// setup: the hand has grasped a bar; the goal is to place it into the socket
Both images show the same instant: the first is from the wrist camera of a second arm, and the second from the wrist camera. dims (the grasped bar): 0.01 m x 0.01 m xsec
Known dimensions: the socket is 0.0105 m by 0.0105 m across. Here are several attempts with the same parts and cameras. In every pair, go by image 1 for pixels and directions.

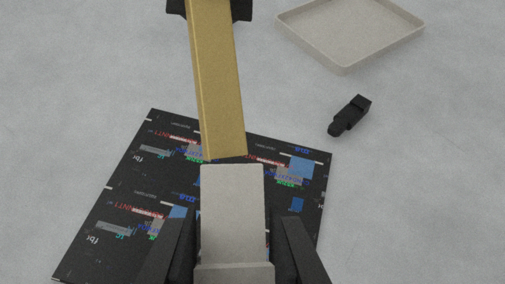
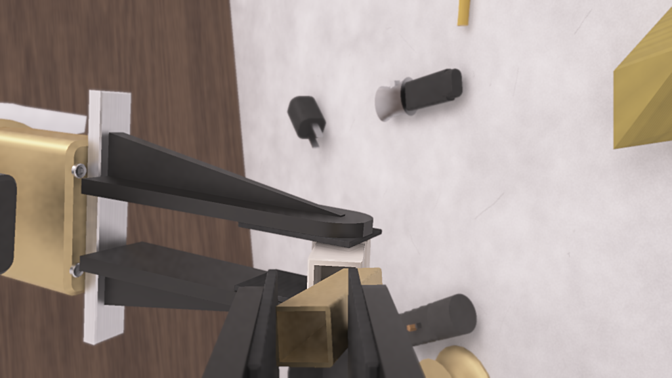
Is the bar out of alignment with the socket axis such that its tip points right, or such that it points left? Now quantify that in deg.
5.7° right

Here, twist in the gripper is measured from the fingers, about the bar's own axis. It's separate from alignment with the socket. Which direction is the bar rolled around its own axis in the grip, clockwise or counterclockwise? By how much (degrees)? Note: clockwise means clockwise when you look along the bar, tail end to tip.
2.9° counterclockwise

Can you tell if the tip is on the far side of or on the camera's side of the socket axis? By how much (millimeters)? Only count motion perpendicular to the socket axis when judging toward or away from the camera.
7.2 mm to the far side

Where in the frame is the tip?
(225,157)

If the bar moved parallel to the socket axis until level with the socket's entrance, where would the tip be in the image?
(225,171)

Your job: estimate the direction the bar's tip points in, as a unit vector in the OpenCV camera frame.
[0.12, 0.99, -0.01]

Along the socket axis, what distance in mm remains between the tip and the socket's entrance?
3.7 mm

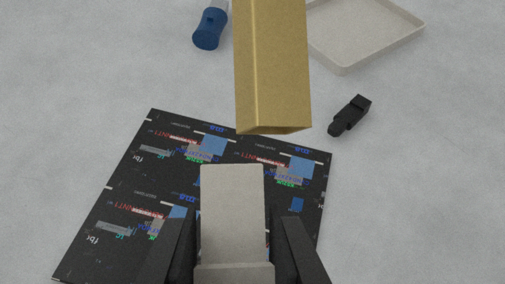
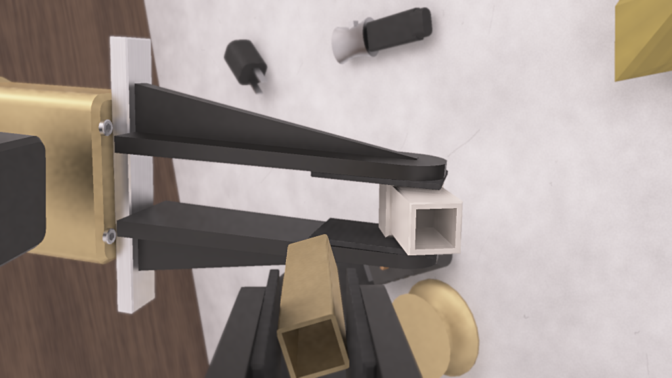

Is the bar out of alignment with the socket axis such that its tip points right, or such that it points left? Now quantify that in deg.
0.4° right

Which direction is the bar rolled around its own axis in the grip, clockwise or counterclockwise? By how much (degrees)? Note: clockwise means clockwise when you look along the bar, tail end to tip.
16.0° counterclockwise

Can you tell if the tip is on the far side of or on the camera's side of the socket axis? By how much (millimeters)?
30.6 mm to the camera's side

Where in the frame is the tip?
(272,130)

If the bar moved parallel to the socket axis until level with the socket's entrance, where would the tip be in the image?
(273,141)

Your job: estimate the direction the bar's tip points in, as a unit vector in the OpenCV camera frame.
[0.04, 0.99, -0.11]

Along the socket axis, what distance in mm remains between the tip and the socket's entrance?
1.9 mm

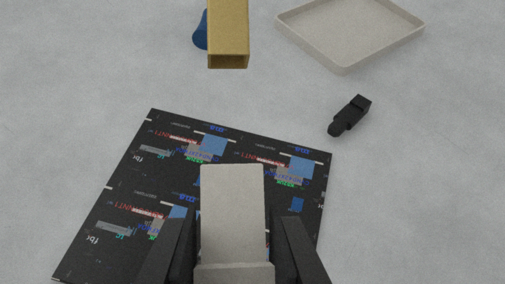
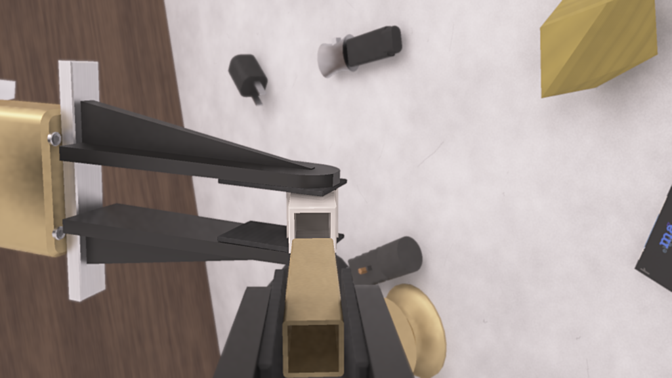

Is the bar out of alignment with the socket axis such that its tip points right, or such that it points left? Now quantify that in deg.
0.0°

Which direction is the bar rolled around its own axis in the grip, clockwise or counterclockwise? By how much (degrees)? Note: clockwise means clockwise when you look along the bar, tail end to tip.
0.0°

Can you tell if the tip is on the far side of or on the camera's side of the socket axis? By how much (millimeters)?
0.0 mm

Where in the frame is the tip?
(228,61)

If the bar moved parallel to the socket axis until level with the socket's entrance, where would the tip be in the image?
(230,167)

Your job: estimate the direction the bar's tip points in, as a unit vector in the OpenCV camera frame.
[0.03, 0.98, -0.19]

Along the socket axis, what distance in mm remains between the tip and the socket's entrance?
26.0 mm

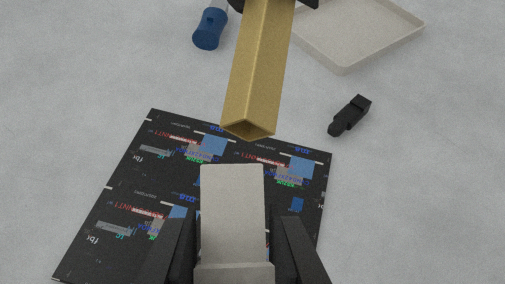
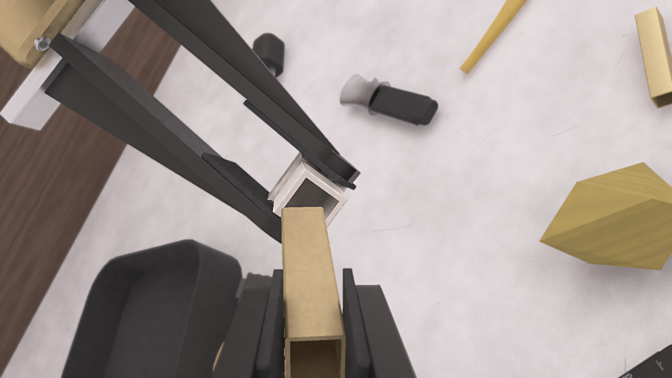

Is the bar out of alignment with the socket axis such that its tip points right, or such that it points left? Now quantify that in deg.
11.2° left

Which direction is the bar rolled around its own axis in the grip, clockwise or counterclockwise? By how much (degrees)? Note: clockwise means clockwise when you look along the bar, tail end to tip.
0.7° clockwise

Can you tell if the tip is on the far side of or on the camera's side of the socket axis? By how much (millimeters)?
0.4 mm to the far side

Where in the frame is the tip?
(246,130)

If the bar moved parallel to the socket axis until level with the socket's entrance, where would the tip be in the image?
(248,167)

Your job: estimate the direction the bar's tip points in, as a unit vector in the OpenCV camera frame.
[-0.16, 0.91, -0.38]

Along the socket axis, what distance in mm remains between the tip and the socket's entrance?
8.8 mm
